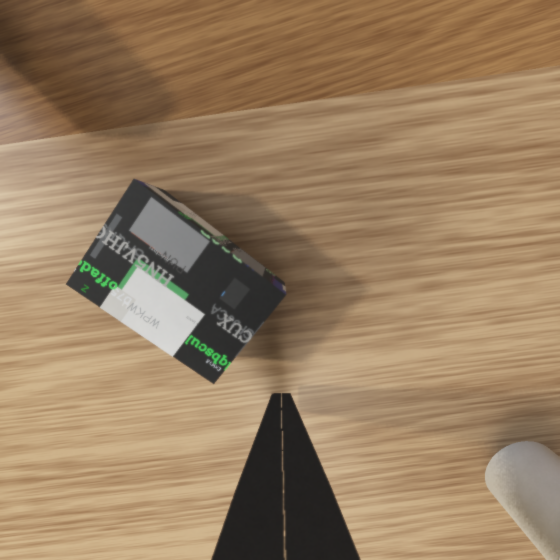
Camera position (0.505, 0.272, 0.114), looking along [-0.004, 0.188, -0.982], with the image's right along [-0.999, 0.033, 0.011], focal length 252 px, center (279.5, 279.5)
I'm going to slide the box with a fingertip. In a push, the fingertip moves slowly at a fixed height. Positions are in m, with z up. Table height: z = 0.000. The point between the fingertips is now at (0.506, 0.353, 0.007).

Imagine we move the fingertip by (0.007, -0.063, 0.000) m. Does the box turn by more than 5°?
Yes.

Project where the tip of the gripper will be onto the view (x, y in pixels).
(260, 274)

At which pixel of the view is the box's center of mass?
(188, 283)

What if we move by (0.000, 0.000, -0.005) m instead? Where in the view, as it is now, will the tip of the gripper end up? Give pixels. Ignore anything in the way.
(281, 397)

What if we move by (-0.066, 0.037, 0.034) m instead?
(462, 549)

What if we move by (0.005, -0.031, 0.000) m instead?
(267, 343)
